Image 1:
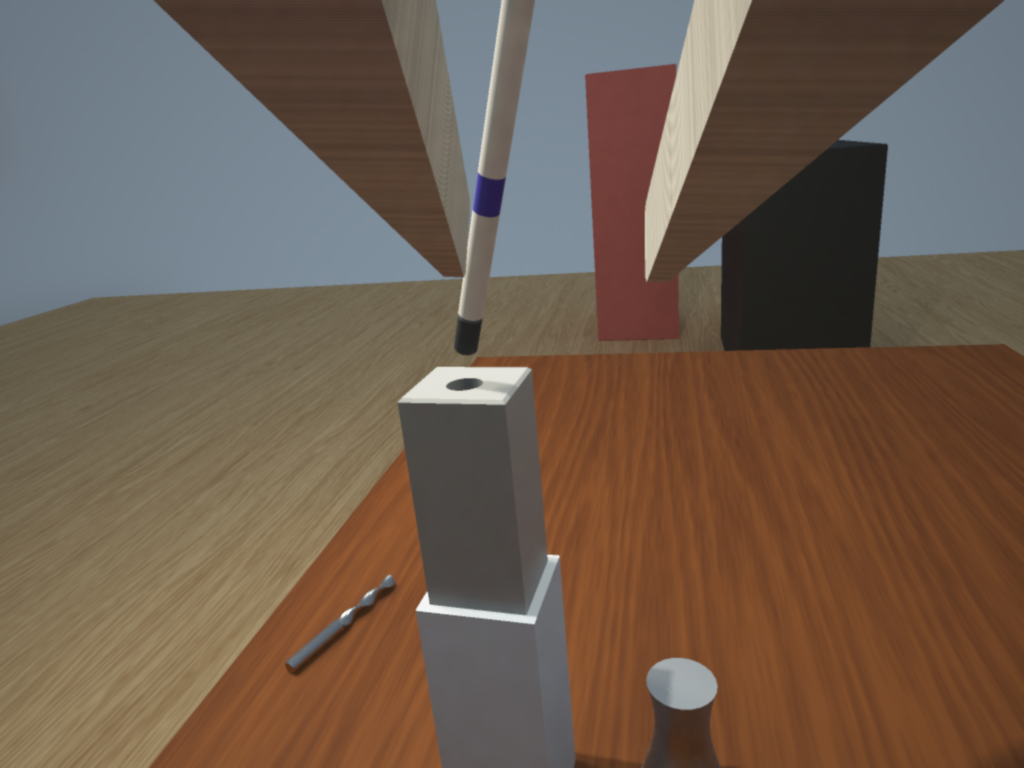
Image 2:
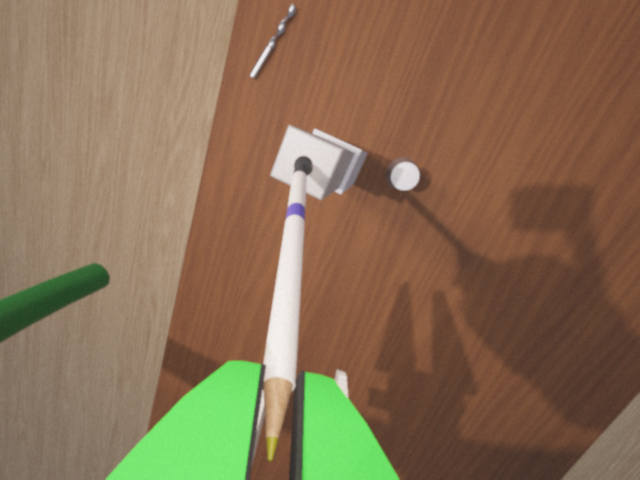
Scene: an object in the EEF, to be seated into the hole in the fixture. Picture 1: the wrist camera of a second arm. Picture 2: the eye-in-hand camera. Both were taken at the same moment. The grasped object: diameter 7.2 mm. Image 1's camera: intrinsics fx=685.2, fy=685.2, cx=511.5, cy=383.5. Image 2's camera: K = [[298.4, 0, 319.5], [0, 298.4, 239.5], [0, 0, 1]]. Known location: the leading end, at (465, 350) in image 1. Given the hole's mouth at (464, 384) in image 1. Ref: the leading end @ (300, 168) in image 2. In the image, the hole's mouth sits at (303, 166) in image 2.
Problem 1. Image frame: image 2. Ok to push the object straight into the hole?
Not yet. Tilt the object's tail end 11.7° to the left and 20.1° toward the top of the picture, pivoting on its leading end. Then guide it straight in.
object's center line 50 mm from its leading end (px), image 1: (489, 193)
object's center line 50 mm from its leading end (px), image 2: (295, 216)
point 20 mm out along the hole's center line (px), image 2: (293, 166)
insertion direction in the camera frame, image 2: [0.20, -0.26, 0.95]
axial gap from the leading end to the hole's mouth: 10.9 mm
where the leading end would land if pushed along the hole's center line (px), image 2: (305, 167)
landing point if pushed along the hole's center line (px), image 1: (469, 384)
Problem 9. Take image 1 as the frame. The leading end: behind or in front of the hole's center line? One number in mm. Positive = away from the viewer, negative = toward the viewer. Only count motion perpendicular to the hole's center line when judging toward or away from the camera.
-0.8
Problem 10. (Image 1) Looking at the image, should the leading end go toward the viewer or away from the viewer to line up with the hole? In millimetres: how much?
away, 0.8 mm
